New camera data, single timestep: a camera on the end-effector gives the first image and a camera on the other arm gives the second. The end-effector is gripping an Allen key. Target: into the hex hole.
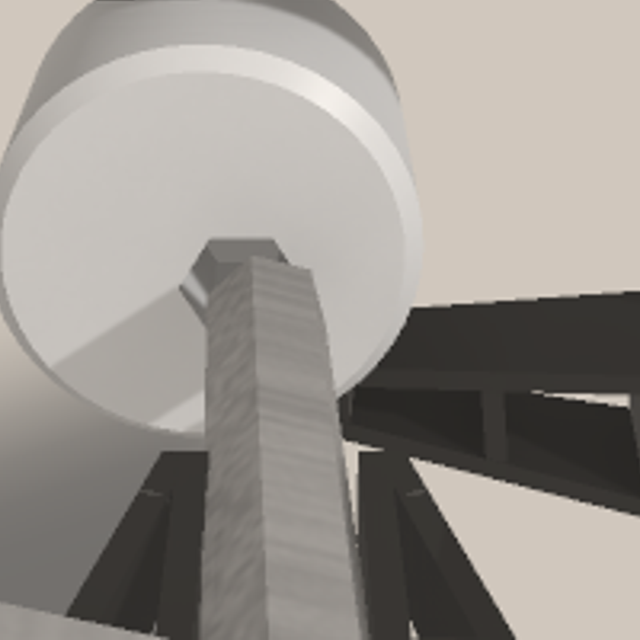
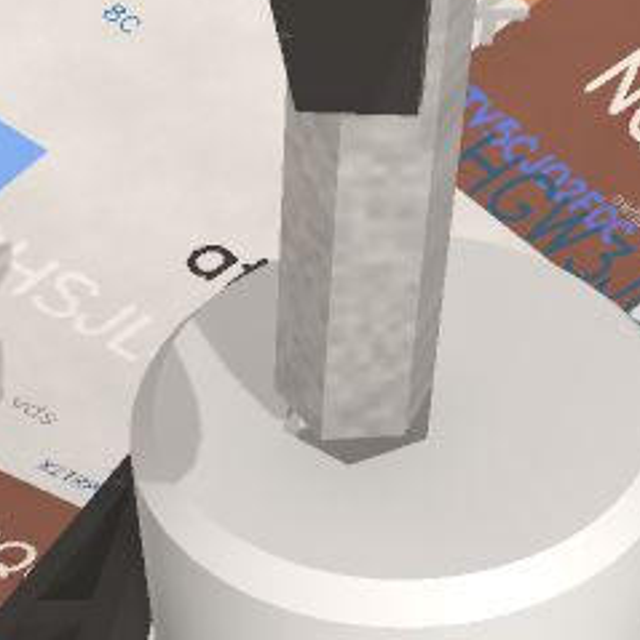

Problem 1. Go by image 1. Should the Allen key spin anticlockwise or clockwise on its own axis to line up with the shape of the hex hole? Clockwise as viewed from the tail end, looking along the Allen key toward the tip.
anticlockwise

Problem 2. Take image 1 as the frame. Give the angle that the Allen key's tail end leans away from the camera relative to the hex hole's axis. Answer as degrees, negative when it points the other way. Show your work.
If it were straight, the Allen key would be seen about 32° from end-on
It's seen about 27° from end-on
Its tail end leans 32 - 27 = 5° nearer to the camera, so its tip points further from the camera
Answer: -5
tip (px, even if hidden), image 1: (266, 307)
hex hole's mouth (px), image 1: (241, 288)
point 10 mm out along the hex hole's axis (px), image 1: (238, 363)
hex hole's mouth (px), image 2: (359, 405)
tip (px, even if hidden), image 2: (354, 392)
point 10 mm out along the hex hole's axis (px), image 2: (354, 268)
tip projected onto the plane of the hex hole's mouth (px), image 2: (355, 428)
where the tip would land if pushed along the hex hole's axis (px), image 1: (266, 288)

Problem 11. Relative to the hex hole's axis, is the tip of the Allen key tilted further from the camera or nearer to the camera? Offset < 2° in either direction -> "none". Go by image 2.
further

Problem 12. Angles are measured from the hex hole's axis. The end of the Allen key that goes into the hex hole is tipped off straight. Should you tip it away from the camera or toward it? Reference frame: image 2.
toward

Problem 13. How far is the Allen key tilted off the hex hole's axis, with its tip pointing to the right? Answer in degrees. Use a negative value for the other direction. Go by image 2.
-5

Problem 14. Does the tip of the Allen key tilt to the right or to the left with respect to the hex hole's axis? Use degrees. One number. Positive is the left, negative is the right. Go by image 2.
5

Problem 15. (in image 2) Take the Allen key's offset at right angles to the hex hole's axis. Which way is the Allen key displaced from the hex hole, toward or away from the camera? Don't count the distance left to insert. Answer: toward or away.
toward

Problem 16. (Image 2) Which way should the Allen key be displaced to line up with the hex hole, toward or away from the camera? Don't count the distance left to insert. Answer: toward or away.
away
